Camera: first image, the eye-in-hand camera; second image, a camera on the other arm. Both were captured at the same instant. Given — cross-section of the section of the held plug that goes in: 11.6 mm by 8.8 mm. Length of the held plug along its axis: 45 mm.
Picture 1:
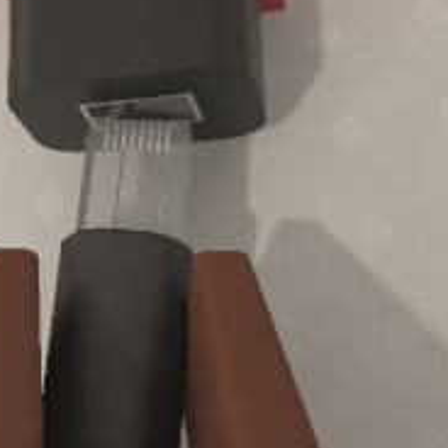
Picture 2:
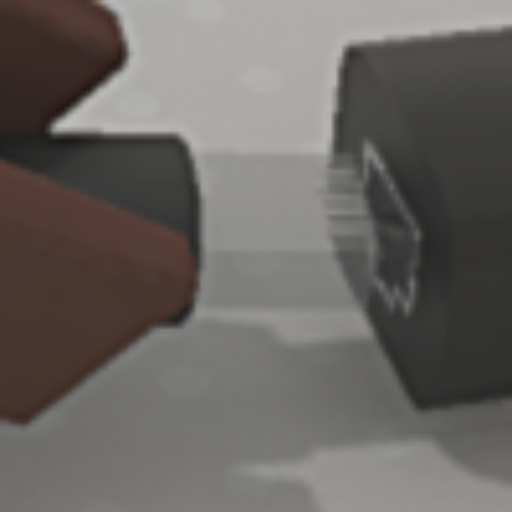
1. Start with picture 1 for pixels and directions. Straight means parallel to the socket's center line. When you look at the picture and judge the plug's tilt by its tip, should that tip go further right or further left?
The tip should go further left.
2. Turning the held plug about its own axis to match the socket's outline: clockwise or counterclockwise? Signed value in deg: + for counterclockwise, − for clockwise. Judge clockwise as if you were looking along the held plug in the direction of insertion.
7
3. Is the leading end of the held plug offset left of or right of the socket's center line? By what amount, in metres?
0.0000 m
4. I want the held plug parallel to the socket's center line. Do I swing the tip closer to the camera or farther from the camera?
Closer
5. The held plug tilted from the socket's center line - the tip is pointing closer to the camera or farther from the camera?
Farther
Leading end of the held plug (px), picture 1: (141, 129)
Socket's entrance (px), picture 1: (141, 112)
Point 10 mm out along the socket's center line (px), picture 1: (143, 192)
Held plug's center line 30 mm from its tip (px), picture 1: (115, 378)
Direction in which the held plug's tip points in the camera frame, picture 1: [0.14, -0.93, 0.35]
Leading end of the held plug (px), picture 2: (363, 231)
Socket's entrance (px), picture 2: (388, 227)
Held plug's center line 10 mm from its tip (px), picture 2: (244, 230)
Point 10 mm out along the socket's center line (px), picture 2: (272, 242)
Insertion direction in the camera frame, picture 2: [0.95, -0.15, 0.28]
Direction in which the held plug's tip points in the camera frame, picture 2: [0.97, -0.03, 0.26]
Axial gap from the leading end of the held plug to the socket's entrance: 0.0021 m
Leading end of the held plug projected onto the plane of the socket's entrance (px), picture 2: (387, 227)
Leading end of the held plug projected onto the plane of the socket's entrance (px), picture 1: (141, 112)
